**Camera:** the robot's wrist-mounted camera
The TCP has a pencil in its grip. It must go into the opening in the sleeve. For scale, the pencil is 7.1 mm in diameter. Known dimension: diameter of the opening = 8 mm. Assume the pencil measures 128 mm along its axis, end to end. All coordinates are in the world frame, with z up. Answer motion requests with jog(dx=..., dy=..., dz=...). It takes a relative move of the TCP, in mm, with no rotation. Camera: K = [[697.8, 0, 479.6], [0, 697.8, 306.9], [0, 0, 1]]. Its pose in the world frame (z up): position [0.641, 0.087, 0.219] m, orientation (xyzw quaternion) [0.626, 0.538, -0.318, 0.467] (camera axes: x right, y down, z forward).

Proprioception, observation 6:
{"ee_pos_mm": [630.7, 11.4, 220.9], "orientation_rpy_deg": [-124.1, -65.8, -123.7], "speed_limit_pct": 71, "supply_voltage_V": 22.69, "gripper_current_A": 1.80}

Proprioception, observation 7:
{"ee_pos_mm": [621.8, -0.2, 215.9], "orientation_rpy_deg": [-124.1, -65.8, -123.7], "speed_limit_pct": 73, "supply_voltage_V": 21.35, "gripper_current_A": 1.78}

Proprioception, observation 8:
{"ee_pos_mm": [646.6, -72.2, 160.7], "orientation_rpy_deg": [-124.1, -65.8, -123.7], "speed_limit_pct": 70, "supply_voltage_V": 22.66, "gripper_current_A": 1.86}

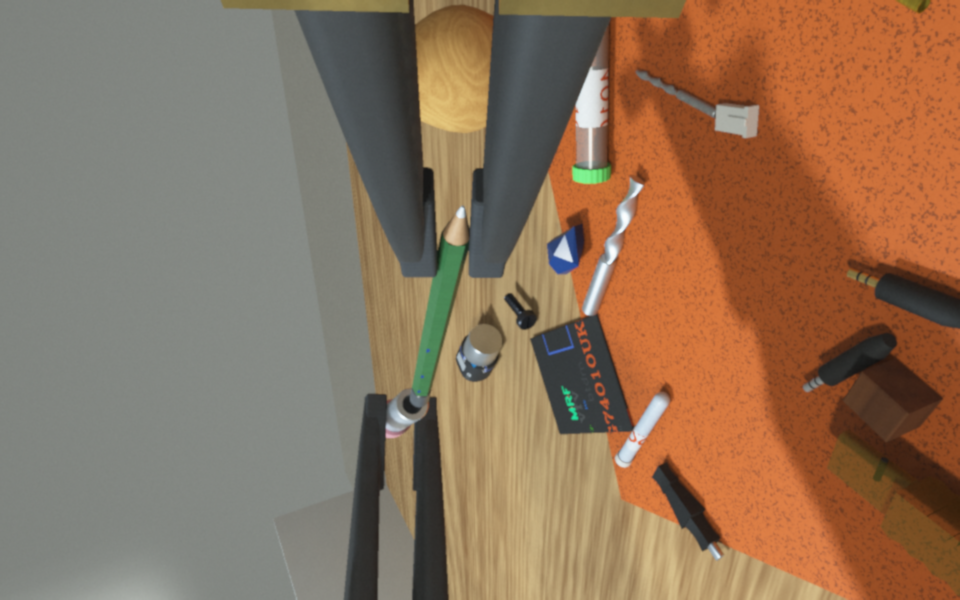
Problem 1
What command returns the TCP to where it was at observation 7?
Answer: jog(dx=-24.8, dy=72.0, dz=55.2)
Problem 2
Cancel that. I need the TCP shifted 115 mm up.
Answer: jog(dx=0.0, dy=0.0, dz=115.0)
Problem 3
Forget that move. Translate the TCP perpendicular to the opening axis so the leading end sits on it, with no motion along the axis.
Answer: jog(dx=0.0, dy=0.0, dz=0.0)
